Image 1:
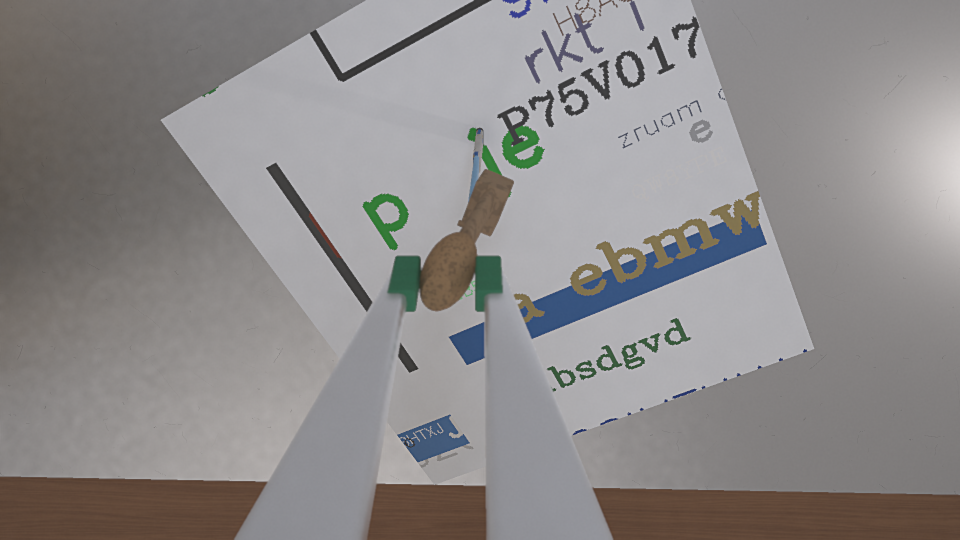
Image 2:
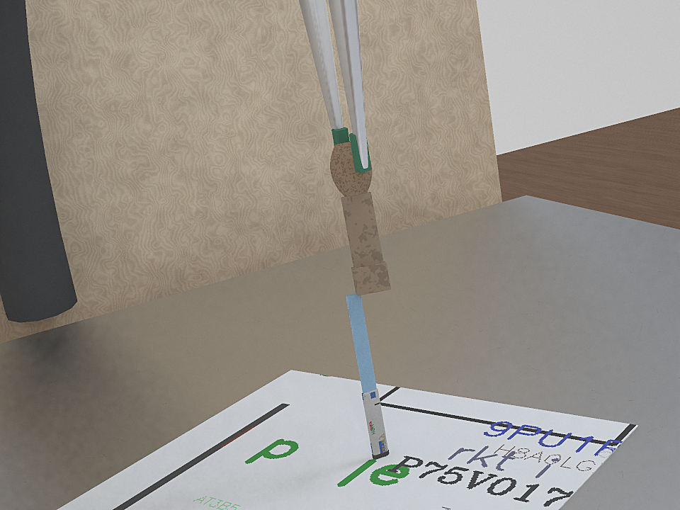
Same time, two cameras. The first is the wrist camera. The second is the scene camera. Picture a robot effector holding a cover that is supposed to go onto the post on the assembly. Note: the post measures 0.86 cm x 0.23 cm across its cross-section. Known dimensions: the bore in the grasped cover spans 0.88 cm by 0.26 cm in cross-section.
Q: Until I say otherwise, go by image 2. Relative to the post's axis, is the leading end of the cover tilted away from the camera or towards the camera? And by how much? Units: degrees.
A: 10° towards
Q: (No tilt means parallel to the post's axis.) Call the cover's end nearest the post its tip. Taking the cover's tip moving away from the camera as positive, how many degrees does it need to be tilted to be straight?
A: 10°
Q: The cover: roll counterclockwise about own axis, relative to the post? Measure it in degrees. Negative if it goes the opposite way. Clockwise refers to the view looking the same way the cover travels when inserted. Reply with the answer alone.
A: -19
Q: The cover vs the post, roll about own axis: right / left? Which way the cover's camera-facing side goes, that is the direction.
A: Left
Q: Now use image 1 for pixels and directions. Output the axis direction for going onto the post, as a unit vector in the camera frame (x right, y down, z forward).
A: [0.04, -0.48, 0.88]
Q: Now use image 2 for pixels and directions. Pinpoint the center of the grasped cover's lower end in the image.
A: x=373, y=291
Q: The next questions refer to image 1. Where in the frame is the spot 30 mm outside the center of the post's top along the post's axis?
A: x=466, y=250
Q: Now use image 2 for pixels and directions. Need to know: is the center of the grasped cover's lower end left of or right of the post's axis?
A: Right
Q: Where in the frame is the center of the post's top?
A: x=353, y=294
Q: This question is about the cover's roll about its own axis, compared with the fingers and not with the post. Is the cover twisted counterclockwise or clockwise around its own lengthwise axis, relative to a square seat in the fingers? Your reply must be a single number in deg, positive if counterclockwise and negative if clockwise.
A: -20
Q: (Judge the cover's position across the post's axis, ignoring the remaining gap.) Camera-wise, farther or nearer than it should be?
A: Nearer
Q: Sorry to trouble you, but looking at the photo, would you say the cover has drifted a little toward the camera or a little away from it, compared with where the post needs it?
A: toward
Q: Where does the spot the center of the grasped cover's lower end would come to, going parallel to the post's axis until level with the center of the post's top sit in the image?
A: x=373, y=293
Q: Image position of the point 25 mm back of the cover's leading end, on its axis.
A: x=365, y=245
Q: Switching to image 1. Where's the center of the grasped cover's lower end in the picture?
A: x=491, y=195
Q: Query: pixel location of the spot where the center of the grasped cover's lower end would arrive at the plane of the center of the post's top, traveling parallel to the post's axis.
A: x=491, y=194
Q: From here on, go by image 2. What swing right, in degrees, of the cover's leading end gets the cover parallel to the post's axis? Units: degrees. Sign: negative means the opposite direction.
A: -1
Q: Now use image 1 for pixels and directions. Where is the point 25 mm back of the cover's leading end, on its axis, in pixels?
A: x=478, y=219
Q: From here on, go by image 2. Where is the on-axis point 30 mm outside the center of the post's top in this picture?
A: x=343, y=241
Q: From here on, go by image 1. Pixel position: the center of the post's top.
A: x=470, y=215
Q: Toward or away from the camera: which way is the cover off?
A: Toward the camera
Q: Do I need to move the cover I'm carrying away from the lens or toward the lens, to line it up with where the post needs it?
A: I need to move it away from the lens.
